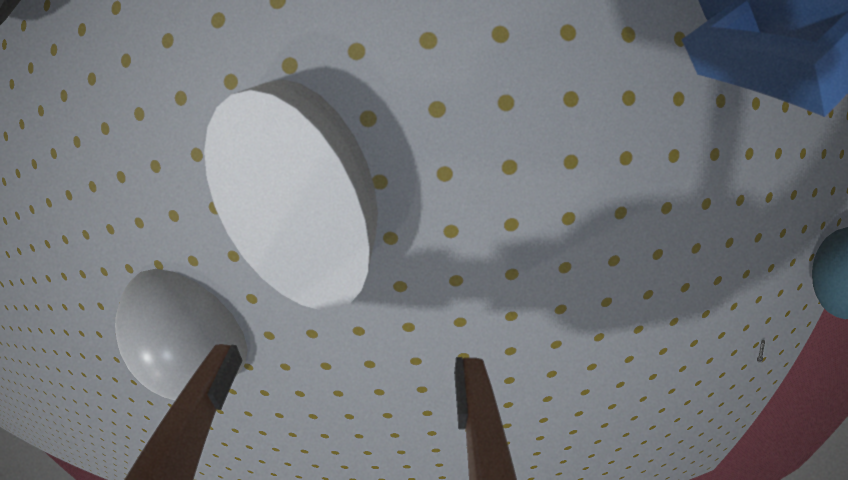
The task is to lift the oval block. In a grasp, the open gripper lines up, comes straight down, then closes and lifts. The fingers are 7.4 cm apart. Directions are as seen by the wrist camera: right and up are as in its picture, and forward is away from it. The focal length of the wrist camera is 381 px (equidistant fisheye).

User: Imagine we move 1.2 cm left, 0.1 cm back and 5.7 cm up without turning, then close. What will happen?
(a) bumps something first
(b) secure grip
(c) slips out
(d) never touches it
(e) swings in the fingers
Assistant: b

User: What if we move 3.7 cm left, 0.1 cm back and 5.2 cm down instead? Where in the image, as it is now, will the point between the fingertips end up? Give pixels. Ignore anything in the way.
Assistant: [258, 478]
